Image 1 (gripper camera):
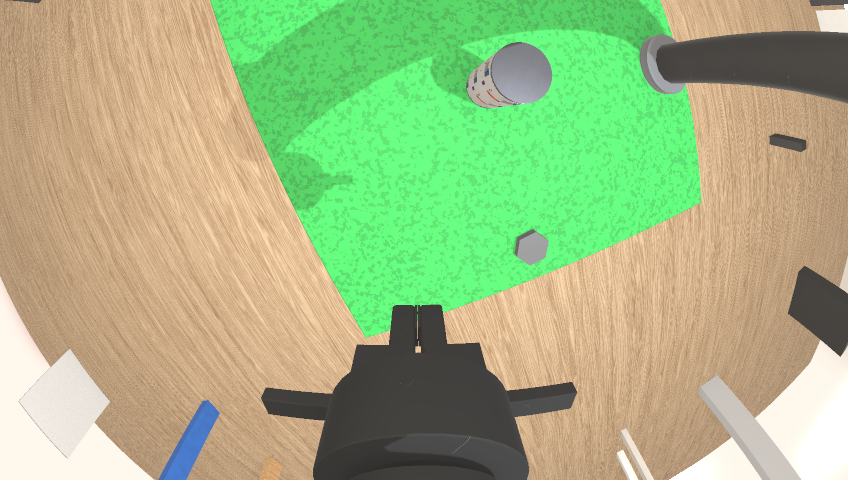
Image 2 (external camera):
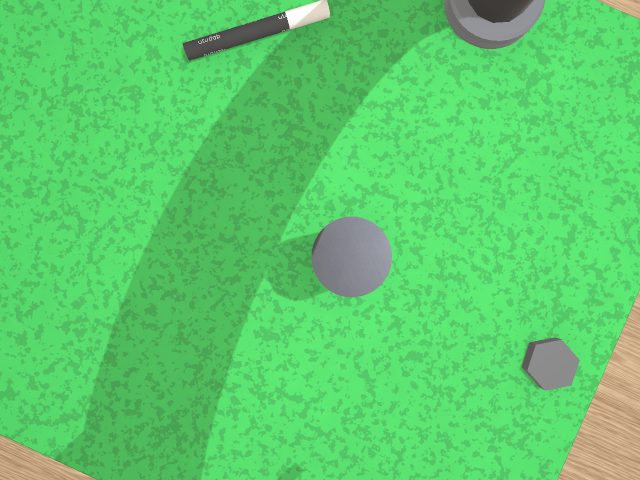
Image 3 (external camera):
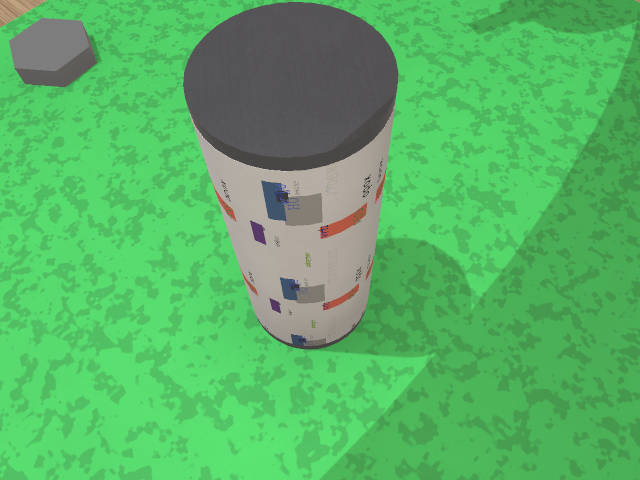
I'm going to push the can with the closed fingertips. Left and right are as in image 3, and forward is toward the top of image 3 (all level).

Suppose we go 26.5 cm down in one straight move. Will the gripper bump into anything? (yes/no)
no
